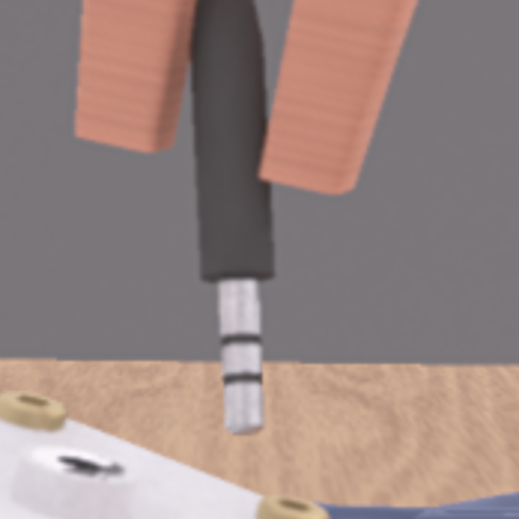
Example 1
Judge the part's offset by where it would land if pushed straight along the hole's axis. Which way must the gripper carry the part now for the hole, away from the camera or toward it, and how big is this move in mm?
Toward the camera, 15.3 mm.
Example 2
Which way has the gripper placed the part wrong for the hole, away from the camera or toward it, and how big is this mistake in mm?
Away from the camera, 15.3 mm.
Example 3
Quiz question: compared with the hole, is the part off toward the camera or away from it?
Away from it
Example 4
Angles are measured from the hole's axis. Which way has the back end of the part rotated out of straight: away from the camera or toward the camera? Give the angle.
Away from the camera, 22°
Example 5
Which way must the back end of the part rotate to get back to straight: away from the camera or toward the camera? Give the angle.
Toward the camera, 22°
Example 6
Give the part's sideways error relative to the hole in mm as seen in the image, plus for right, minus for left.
+13.4 mm
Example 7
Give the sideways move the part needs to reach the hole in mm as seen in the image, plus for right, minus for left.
-13.4 mm
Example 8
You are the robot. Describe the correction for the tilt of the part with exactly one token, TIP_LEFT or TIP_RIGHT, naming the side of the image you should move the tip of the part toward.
TIP_LEFT
